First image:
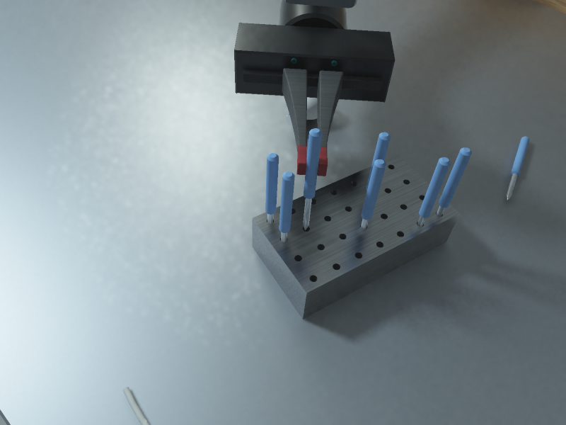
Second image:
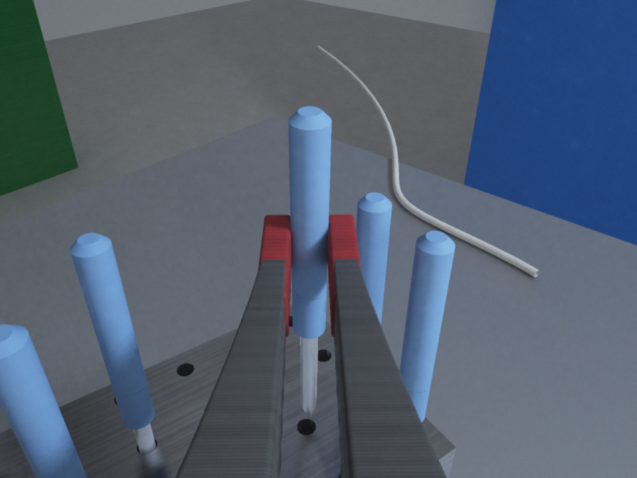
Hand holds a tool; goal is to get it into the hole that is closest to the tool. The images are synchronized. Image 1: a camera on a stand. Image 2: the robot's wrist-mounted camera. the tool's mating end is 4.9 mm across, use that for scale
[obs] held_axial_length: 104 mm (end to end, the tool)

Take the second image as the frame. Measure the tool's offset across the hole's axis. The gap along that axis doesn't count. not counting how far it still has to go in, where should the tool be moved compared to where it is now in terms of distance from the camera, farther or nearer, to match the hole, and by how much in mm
nearer, 3 mm
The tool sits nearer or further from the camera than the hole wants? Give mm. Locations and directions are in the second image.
Further, 3 mm.
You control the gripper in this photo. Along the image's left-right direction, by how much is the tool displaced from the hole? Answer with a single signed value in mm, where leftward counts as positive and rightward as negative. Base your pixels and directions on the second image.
-1 mm
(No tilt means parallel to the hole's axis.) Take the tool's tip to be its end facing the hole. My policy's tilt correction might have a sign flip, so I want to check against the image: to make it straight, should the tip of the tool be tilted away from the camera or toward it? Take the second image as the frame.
The tip should be tilted toward the camera.
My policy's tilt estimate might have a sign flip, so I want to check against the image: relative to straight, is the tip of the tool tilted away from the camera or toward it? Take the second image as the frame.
The tip is tilted away from the camera.
